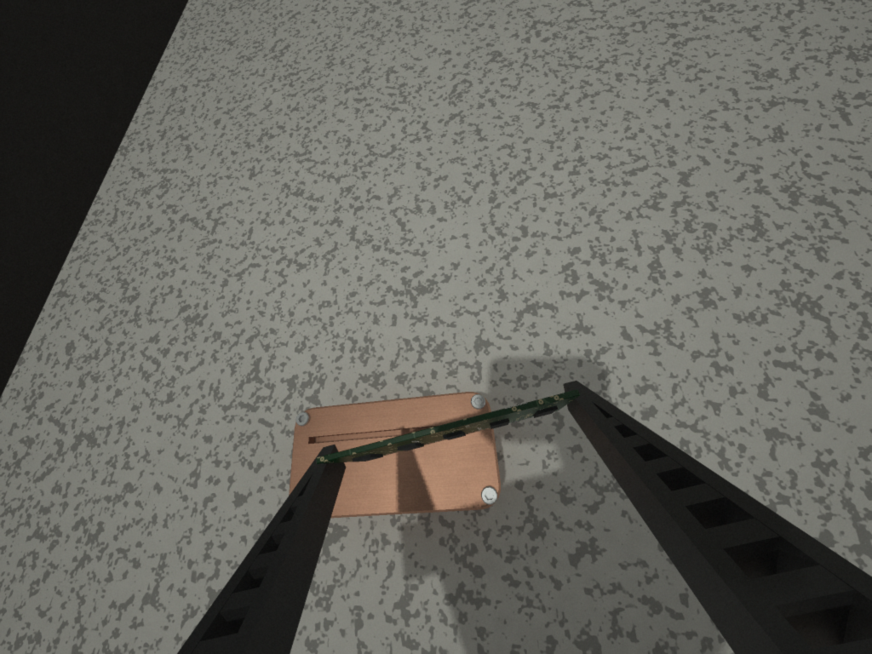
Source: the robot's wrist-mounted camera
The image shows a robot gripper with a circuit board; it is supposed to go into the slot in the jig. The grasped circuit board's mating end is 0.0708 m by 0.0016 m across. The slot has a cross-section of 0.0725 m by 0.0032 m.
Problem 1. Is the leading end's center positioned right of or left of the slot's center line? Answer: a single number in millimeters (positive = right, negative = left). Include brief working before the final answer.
Leading end at (457, 434), slot at (378, 434)
Gap along the axis ≈ 37.5 mm
Pushed straight in, it lands at (466, 438)
Its miss has a component of 87.1 px right
Scale that way ≈ 2.09 px/mm
Offset = 87.1 / 2.09 = 41.7 mm
So: 41.7

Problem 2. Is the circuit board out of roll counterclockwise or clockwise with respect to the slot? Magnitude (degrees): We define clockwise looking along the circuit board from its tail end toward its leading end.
Counterclockwise, 9°

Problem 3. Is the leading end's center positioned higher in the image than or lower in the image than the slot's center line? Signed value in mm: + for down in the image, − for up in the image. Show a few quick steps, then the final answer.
Leading end at (457, 434), slot at (378, 434)
Gap along the axis ≈ 37.5 mm
Pushed straight in, it lands at (466, 438)
Its miss has a component of 4.6 px down in the image
Scale that way ≈ 2.24 px/mm
Offset = 4.6 / 2.24 = 2.1 mm
So: 2.1
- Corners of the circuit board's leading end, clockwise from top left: (366, 455), (552, 407), (553, 412), (367, 460)
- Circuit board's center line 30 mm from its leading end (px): (445, 428)
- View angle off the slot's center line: 19°
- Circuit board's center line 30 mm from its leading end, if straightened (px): (446, 429)
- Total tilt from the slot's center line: 1°
